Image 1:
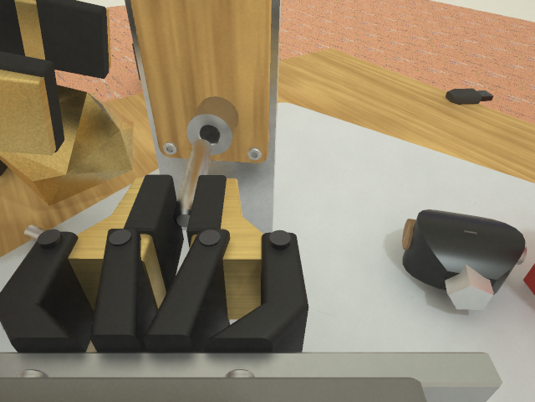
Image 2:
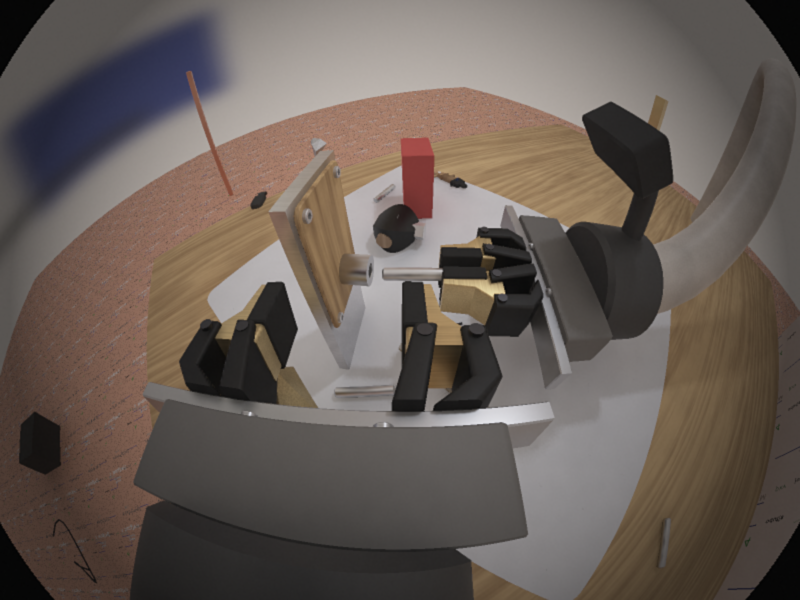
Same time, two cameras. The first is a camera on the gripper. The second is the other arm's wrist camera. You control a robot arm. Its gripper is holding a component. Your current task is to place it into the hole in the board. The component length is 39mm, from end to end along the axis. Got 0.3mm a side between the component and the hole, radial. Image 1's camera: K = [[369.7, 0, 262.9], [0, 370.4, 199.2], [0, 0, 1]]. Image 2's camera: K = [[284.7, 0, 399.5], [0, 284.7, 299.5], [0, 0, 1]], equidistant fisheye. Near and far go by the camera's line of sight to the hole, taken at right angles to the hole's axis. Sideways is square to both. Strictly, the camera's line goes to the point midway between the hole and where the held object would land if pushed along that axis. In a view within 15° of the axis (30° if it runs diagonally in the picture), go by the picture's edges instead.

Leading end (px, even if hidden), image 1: [202, 146]
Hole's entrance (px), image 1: [209, 135]
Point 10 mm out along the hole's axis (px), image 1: [203, 149]
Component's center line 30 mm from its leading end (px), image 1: [190, 200]
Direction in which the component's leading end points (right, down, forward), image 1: [0.00, -0.64, 0.77]
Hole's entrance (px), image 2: [370, 270]
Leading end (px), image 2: [382, 274]
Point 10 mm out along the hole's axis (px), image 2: [389, 272]
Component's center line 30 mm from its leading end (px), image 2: [439, 274]
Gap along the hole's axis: 6.5 mm
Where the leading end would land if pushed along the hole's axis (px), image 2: [370, 273]
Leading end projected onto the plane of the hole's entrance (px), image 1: [206, 137]
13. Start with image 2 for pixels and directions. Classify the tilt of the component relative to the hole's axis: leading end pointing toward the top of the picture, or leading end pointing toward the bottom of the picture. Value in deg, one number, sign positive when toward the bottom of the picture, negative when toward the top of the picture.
4
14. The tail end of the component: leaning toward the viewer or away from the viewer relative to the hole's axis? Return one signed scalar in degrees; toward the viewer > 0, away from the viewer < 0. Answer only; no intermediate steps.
-5
